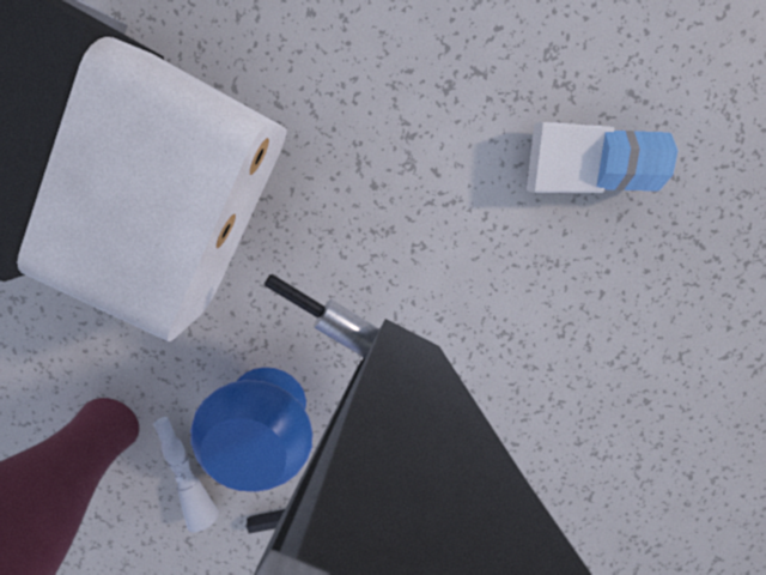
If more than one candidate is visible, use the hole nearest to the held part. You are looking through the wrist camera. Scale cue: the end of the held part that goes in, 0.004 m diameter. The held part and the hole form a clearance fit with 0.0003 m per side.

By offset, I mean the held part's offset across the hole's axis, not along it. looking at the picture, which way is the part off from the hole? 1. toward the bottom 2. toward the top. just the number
1

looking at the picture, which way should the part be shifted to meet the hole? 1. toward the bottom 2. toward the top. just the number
2

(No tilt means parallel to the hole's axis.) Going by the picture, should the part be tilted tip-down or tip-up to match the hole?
tip-down

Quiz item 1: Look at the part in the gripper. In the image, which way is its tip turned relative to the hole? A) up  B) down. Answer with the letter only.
A

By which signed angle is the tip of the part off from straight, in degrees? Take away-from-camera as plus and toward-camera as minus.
-6°

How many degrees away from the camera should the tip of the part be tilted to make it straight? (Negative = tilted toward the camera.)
6°
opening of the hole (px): [226, 231]
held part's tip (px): [266, 278]
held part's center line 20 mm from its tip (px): [328, 316]
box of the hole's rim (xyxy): [221, 223, 230, 238]
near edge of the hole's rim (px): [224, 230]
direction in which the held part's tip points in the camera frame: [-0.81, -0.53, -0.24]
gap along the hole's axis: 15 mm
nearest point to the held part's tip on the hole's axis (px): [277, 257]
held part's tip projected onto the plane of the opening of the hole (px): [214, 252]
